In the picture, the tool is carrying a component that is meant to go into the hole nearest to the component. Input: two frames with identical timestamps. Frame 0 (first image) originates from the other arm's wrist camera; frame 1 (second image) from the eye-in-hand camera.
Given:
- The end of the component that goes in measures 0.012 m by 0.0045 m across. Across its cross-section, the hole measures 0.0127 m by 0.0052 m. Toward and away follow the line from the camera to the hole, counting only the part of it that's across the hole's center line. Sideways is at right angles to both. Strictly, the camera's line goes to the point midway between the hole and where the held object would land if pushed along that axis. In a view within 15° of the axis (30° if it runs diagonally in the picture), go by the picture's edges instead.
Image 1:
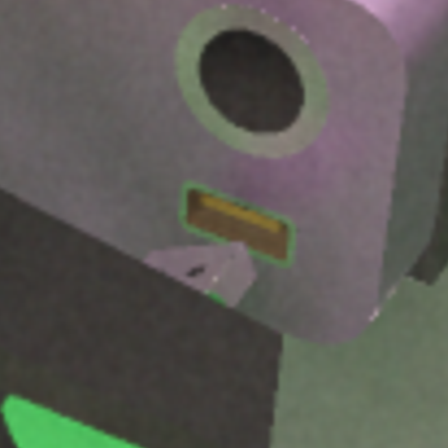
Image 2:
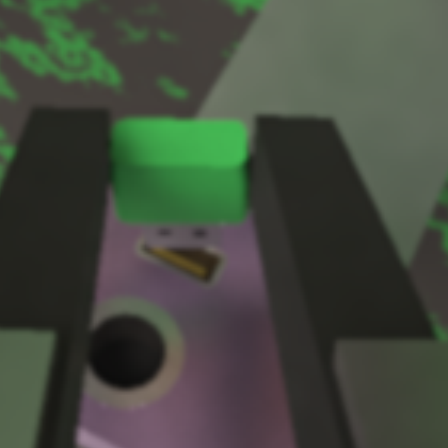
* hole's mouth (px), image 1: (237, 223)
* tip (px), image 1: (204, 262)
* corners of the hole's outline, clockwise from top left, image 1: (188, 185), (290, 224), (286, 262), (185, 223)
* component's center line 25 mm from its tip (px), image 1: (102, 396)
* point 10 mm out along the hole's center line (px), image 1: (195, 272)
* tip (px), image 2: (183, 234)
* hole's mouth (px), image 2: (181, 254)
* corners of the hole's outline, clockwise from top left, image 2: (154, 224), (223, 258), (208, 284), (139, 249)
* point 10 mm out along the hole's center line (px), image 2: (184, 229)
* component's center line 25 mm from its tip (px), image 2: (179, 160)
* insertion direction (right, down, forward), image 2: [-0.05, 0.42, 0.90]
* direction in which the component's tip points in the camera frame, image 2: [0.02, 0.43, 0.90]
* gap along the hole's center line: 8 mm
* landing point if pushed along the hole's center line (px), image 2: (181, 253)
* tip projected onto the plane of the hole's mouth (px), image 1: (237, 224)
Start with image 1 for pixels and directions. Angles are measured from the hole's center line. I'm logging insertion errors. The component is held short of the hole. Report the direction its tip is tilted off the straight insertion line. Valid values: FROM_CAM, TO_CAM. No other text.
FROM_CAM
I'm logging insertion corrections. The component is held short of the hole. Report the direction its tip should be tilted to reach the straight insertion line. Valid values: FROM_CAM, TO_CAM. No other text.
TO_CAM
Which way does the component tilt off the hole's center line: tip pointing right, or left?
left
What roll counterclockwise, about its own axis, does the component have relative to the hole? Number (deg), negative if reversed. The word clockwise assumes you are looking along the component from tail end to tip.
26
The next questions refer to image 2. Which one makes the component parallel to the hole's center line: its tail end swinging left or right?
right
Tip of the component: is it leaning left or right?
Right.
